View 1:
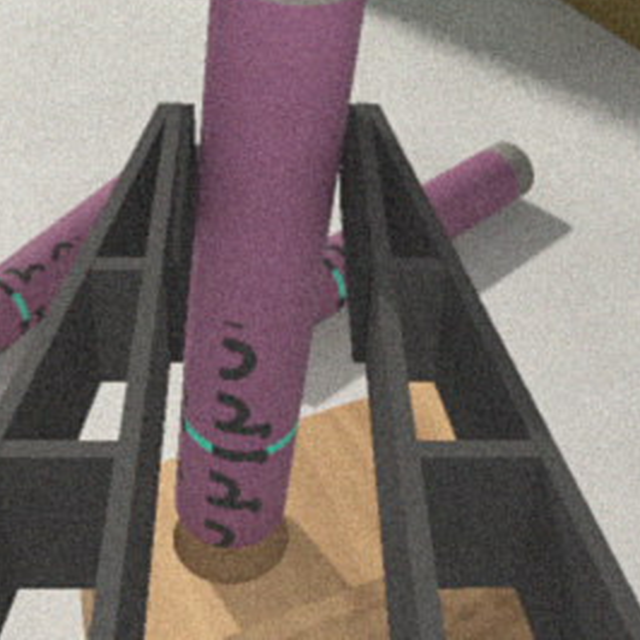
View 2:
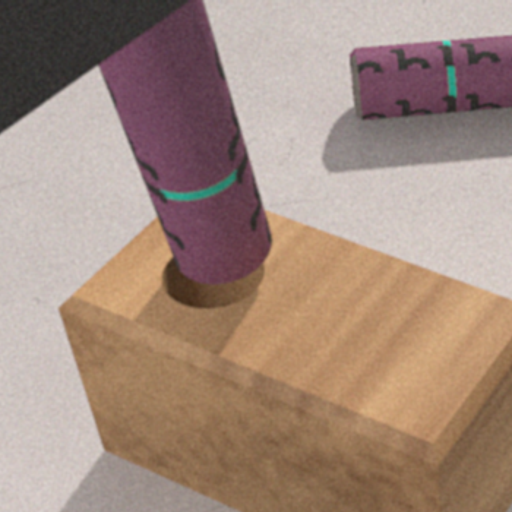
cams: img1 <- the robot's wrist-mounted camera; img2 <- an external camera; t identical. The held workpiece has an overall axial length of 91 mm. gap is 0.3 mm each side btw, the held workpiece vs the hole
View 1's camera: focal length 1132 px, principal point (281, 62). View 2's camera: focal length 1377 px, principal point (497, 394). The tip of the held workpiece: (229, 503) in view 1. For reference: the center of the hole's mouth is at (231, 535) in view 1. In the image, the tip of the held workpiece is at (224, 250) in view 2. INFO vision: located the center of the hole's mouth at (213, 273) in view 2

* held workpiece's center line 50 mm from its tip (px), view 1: (261, 226)
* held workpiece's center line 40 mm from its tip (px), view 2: (155, 46)
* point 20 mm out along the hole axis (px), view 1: (229, 421)
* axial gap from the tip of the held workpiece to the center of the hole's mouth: 3.0 mm
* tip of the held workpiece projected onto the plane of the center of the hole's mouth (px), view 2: (227, 265)
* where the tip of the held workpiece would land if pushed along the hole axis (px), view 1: (229, 519)

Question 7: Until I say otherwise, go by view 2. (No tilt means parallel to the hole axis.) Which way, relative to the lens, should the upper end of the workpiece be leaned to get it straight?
Away from the lens

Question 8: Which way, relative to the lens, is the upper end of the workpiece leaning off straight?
Toward the lens

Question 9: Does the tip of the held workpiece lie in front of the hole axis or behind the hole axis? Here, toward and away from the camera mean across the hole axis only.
behind

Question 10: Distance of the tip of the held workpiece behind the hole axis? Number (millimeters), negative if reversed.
1.3
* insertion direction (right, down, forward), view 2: [0.00, 0.68, 0.73]
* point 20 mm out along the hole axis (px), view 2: (191, 167)

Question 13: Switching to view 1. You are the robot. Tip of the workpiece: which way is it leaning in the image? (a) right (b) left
b

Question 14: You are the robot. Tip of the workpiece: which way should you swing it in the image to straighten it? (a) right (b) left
a
